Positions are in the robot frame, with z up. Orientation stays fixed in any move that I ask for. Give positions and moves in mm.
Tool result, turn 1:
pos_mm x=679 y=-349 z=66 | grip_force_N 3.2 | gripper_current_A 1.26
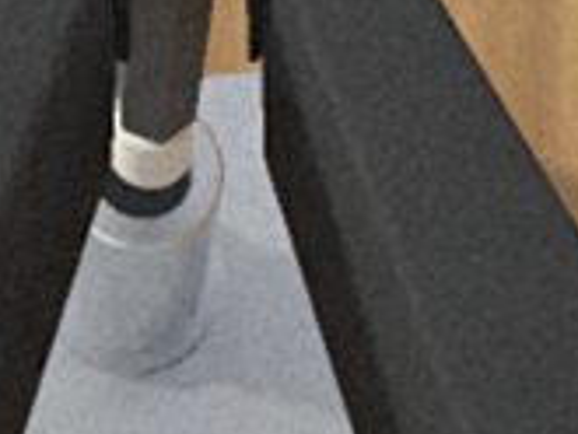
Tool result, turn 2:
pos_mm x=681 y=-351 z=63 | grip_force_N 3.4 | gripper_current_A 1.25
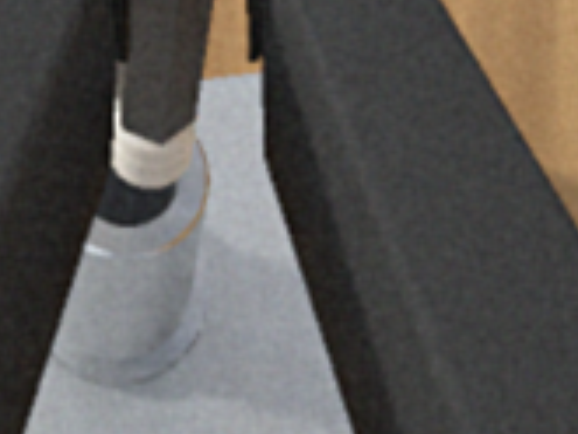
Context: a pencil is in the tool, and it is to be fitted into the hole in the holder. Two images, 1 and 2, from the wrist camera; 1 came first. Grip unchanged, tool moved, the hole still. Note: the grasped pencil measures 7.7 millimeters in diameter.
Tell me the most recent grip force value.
3.4 N
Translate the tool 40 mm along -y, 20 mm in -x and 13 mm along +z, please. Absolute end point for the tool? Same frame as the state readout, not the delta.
x=661 y=-391 z=76
